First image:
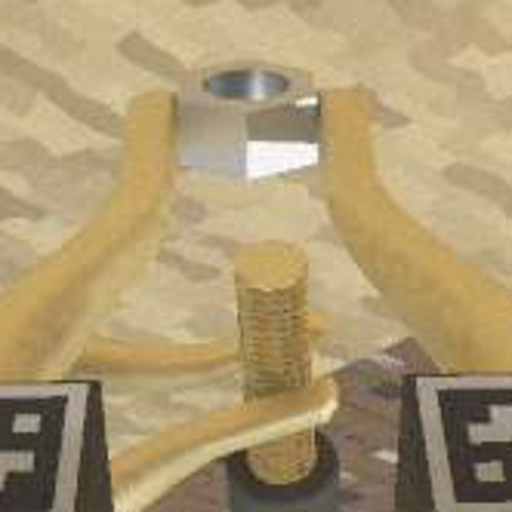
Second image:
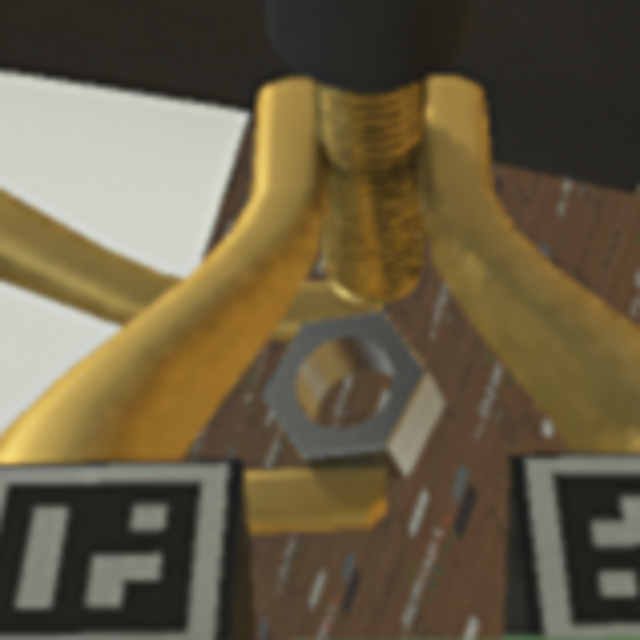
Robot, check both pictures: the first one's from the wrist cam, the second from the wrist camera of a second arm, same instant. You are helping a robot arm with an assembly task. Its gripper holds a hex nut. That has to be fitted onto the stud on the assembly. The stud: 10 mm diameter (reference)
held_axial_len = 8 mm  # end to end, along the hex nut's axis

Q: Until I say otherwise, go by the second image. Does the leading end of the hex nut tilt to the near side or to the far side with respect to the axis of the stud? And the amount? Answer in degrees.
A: near side, 2°
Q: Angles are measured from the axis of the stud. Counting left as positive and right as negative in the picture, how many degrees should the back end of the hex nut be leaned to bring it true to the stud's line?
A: 13°
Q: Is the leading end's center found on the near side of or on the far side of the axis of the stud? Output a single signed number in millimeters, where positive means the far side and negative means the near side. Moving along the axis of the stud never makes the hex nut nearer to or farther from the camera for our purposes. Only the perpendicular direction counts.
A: -2
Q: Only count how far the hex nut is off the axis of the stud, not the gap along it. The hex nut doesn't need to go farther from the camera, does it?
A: Yes, it does.
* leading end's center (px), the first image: (247, 150)
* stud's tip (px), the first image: (270, 261)
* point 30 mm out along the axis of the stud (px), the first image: (259, 69)
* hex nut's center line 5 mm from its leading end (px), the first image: (247, 112)
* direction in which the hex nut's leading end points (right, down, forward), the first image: [0.01, 0.92, 0.39]
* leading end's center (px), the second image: (343, 382)
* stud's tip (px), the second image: (373, 264)
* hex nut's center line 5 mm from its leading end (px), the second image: (355, 401)
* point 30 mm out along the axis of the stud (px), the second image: (375, 405)
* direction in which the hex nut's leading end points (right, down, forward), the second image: [-0.23, -0.53, -0.81]
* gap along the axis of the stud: 21 mm
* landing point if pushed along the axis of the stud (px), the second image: (339, 282)
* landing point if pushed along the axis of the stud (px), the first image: (256, 279)
